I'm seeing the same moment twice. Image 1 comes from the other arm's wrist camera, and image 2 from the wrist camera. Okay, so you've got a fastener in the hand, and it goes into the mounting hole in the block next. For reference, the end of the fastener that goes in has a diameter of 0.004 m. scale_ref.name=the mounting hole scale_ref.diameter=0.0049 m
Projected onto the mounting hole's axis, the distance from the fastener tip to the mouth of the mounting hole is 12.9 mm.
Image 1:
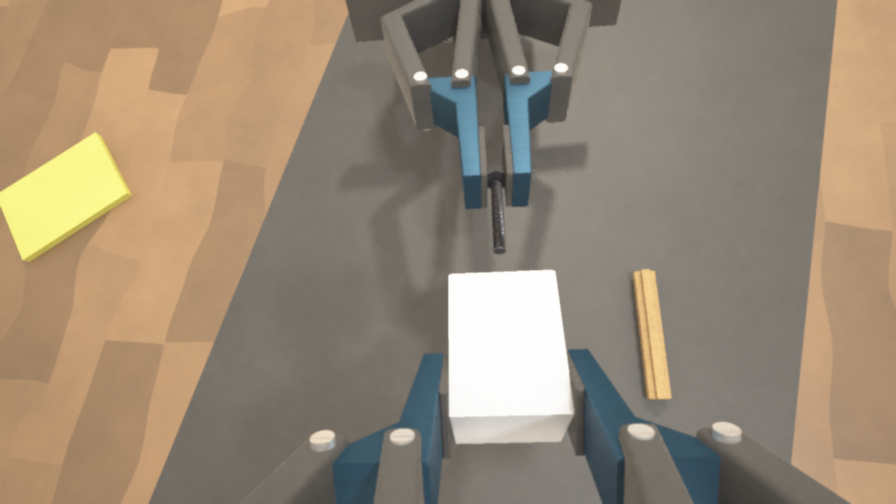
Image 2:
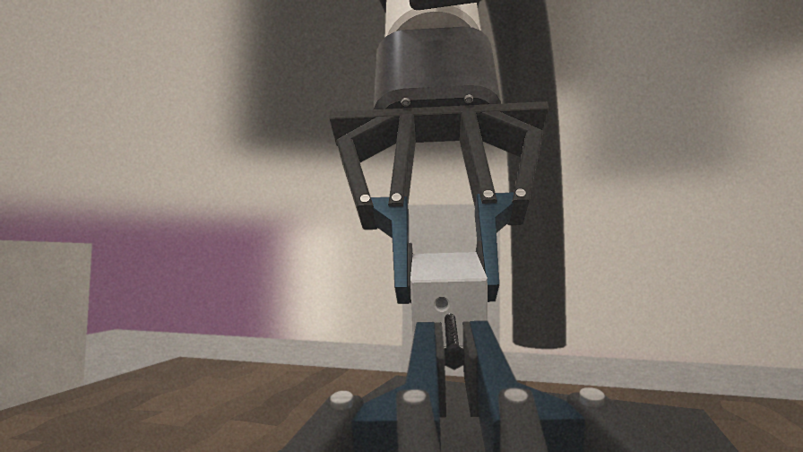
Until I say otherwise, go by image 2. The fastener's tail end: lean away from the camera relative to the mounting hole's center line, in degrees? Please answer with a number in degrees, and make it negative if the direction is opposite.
0
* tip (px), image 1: [499, 251]
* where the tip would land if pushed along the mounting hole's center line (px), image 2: [448, 304]
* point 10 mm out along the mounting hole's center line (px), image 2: [442, 314]
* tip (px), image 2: [449, 318]
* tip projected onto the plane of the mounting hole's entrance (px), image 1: [502, 288]
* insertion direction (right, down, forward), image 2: [0.05, -0.20, 0.98]
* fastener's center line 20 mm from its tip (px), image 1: [497, 200]
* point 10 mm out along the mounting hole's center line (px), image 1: [508, 258]
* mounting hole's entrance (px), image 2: [441, 304]
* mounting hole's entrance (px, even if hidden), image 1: [510, 287]
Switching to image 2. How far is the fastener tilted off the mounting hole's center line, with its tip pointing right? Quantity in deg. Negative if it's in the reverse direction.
1
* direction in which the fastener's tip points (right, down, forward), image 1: [-0.01, 0.84, -0.55]
